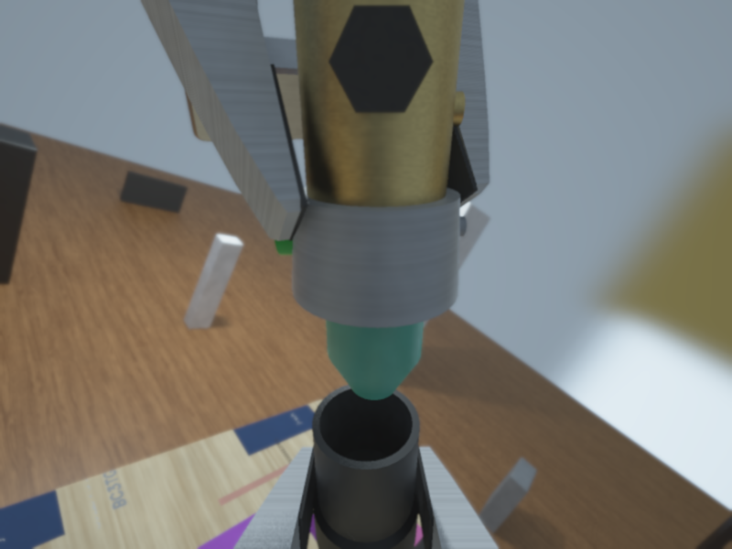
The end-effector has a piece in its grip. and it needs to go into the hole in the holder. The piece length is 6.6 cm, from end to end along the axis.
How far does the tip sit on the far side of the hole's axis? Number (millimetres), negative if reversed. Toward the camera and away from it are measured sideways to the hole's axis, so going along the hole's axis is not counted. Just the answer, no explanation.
-1.5
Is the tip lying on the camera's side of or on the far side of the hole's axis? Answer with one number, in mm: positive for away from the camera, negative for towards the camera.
-1.5
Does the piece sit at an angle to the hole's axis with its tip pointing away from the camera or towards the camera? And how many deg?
0.0°
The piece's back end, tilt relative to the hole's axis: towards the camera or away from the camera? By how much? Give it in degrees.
0.0°
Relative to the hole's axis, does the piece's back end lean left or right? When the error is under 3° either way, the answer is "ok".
ok
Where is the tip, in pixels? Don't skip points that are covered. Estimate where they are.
(373, 382)
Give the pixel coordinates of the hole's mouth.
(366, 419)
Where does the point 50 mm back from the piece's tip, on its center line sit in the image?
(376, 113)
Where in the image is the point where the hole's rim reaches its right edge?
(412, 419)
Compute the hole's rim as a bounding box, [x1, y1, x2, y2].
[319, 386, 412, 461]
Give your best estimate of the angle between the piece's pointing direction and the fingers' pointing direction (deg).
36.2°
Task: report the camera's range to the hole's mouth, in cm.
8.2 cm
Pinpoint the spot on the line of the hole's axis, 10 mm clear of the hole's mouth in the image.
(366, 384)
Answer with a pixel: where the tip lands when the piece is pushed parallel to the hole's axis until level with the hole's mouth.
(373, 424)
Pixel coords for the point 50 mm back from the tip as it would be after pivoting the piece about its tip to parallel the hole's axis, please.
(376, 113)
